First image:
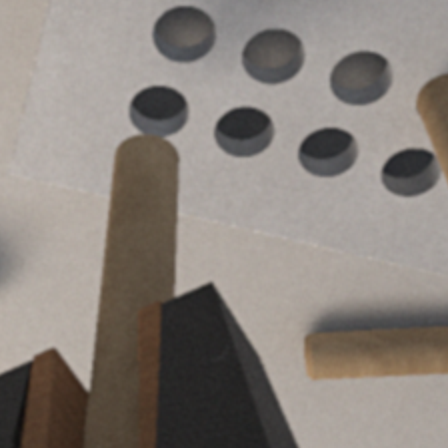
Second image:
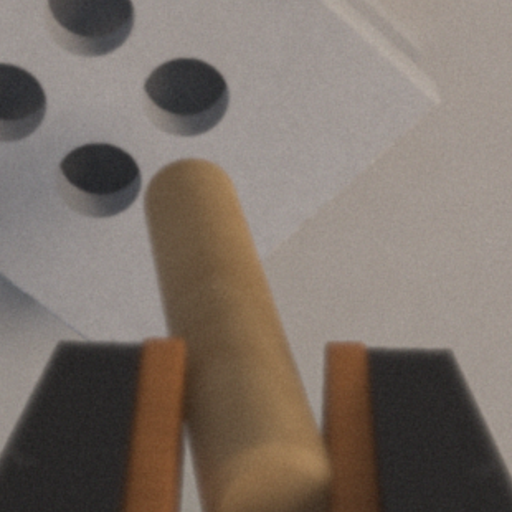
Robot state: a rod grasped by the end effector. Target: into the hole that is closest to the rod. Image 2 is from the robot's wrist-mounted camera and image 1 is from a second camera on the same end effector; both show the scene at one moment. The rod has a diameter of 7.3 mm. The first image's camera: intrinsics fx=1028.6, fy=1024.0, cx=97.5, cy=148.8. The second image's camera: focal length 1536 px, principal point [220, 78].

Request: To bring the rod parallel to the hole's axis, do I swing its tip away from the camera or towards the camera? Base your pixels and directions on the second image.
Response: Towards
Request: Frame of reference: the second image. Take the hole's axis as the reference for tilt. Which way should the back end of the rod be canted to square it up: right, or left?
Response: It should be canted left.
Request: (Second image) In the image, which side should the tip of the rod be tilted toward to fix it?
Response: Right
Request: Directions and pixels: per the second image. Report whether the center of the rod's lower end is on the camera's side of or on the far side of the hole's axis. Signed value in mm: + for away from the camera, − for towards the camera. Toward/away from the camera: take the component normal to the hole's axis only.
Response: 2.4
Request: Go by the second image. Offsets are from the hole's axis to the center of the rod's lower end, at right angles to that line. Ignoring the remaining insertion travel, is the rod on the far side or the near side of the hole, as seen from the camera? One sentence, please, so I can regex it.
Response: It is on the far side.
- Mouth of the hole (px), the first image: [159, 111]
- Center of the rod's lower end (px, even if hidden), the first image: [147, 154]
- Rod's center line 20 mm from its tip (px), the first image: [137, 287]
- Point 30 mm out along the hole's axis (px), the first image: [156, 264]
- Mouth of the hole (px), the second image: [185, 97]
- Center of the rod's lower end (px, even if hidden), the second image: [189, 198]
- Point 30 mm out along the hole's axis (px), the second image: [191, 289]
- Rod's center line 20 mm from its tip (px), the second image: [220, 316]
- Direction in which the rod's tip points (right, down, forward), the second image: [-0.12, -0.32, 0.94]
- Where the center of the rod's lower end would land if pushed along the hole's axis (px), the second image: [186, 123]
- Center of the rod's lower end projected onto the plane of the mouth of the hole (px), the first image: [149, 97]
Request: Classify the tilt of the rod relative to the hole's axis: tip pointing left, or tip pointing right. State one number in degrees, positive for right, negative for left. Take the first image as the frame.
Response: 1
